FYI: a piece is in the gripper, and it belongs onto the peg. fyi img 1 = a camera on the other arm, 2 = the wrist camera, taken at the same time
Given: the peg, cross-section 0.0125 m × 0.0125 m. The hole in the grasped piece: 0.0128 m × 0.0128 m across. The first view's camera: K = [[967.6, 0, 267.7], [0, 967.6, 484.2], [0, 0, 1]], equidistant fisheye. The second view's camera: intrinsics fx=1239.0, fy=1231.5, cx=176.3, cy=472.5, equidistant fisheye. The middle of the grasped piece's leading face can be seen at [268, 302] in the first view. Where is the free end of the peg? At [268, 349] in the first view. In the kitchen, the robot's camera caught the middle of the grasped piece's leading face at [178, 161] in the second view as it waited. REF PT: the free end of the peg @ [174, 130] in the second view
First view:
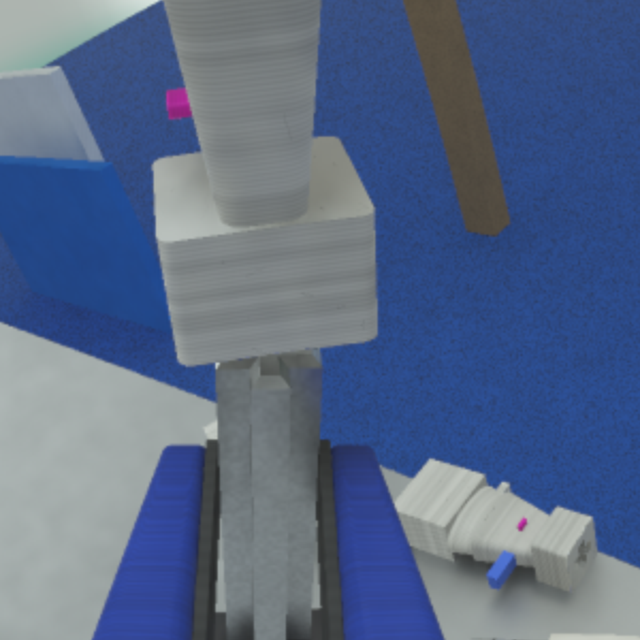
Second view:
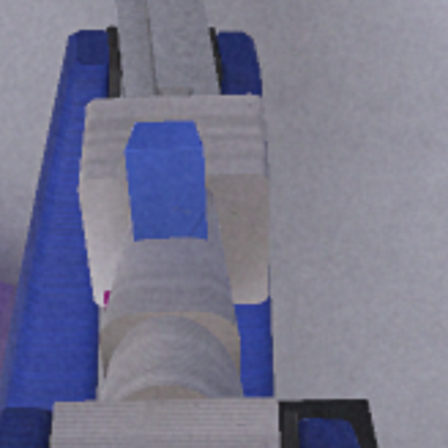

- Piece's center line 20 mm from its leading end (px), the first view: [250, 140]
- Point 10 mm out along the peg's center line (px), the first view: [268, 275]
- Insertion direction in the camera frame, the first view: [0.00, 0.74, 0.67]
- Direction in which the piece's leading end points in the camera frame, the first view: [0.09, 0.73, 0.67]
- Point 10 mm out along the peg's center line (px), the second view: [181, 180]
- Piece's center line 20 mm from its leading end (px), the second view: [177, 274]
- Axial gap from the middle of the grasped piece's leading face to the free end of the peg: 6.5 mm
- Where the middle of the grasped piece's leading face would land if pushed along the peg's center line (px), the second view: [174, 129]
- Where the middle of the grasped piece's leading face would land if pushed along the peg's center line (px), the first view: [268, 349]
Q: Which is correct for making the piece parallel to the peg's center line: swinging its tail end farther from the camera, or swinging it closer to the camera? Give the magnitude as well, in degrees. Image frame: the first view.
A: 0.7° farther
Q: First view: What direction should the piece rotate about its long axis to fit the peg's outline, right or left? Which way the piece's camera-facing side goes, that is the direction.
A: Left
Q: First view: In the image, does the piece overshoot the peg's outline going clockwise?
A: No.
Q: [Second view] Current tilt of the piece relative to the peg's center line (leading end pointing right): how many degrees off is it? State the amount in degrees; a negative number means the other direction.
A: 5.1
